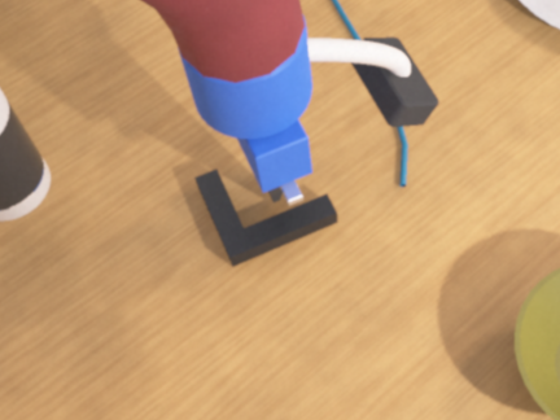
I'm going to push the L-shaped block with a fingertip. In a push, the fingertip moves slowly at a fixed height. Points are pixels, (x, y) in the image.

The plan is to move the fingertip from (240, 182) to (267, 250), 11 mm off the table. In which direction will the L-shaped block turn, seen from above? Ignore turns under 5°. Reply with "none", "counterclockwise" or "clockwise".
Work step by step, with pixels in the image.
In the image, it goes mostly down.
The center of mass is at (256, 220).
The push's line passes through the center of mass.
Pushing down, through the center of mass, slides it with almost no turn.
Answer: none
